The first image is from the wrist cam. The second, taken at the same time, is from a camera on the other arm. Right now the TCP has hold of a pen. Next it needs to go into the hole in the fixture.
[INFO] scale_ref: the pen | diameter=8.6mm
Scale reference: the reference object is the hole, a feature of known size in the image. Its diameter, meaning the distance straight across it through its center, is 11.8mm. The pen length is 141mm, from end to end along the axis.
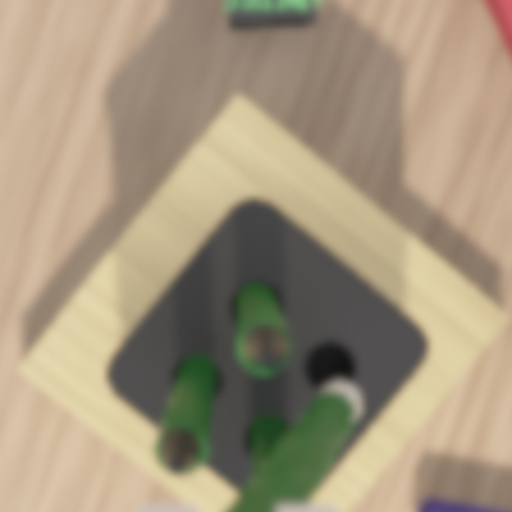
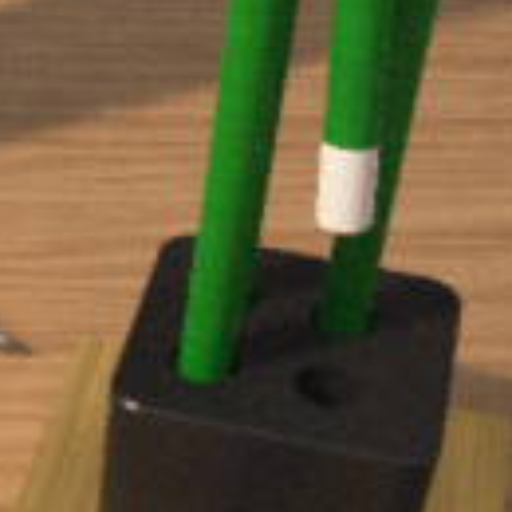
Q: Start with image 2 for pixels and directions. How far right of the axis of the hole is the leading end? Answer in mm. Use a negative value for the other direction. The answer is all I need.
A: -3

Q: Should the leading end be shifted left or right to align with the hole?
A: Right

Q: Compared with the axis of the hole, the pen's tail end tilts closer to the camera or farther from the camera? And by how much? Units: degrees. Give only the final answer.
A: Farther, 7.8 deg

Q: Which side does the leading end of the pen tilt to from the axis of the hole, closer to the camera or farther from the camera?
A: Closer

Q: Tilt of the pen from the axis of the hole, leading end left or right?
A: Right

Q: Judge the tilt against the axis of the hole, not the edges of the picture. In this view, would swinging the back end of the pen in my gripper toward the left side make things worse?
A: Yes

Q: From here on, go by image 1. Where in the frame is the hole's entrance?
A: (330, 367)

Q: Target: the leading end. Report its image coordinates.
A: (340, 402)

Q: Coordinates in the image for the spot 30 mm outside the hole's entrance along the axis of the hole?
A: (340, 385)

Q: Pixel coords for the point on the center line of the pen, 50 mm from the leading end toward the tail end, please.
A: (311, 446)

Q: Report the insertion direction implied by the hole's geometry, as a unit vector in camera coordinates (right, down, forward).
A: [0.00, -0.17, 0.99]

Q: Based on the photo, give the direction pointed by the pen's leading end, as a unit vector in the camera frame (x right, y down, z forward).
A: [0.17, -0.16, 0.97]

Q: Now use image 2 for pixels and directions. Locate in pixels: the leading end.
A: (343, 226)

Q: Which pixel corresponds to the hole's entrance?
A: (327, 385)

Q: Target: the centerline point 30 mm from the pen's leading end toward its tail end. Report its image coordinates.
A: (360, 37)

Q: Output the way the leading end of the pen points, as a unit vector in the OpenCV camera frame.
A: [0.02, 0.83, 0.55]

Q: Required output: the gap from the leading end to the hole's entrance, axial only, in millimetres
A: 32 mm

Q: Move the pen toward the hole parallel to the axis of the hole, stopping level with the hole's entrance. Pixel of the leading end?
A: (310, 389)

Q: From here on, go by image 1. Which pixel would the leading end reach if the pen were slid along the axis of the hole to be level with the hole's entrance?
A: (329, 382)
